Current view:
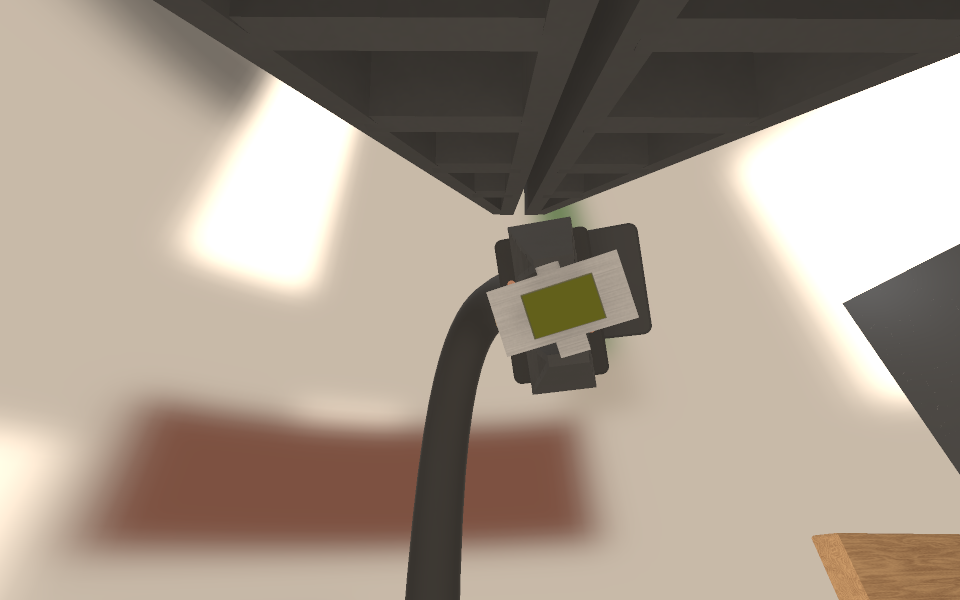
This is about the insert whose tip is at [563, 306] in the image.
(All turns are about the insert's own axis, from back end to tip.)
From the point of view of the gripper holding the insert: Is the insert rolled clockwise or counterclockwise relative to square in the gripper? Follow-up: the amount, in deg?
9° clockwise

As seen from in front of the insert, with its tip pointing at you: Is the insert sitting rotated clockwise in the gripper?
no
